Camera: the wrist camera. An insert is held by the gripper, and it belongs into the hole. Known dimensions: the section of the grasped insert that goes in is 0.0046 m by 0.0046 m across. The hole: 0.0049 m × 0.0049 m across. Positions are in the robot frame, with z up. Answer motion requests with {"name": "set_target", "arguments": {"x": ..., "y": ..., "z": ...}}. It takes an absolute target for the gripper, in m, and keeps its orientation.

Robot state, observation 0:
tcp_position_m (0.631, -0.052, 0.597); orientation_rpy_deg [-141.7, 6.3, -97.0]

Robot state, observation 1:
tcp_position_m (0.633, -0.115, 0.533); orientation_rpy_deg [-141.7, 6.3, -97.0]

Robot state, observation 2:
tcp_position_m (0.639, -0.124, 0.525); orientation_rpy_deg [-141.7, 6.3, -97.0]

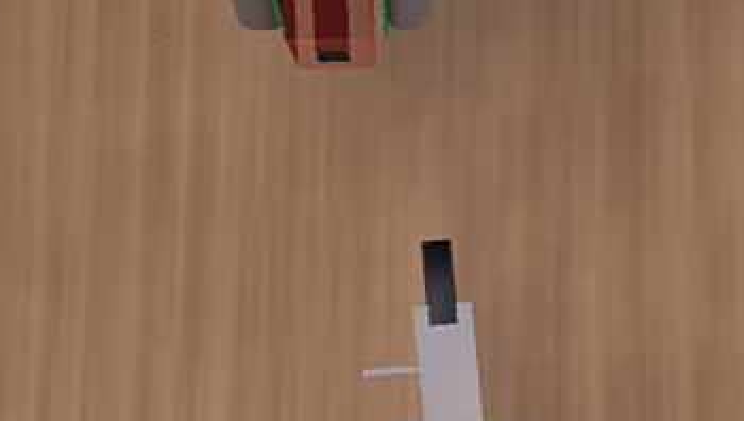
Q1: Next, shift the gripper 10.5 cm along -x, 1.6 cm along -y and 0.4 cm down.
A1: {"name": "set_target", "arguments": {"x": 0.534, "y": -0.140, "z": 0.521}}
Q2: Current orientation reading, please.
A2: [-141.7, 6.3, -97.0]
